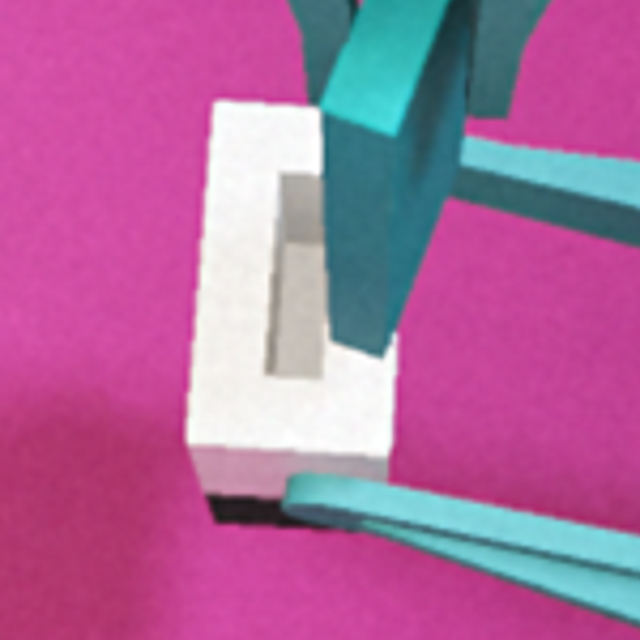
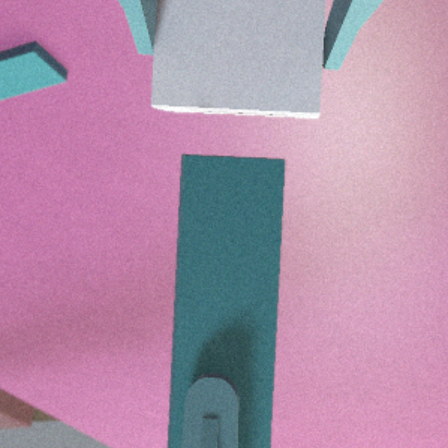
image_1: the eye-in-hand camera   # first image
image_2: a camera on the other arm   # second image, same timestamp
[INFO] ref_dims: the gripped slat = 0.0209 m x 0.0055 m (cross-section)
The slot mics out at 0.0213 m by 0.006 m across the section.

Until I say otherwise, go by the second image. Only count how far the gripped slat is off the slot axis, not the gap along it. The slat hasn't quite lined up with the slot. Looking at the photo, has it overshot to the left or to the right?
It has overshot to the left.
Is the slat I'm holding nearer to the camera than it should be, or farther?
It's nearer than it should be.
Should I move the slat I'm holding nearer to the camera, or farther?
I should move it farther.
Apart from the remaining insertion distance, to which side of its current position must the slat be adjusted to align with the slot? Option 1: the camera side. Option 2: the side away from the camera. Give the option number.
2
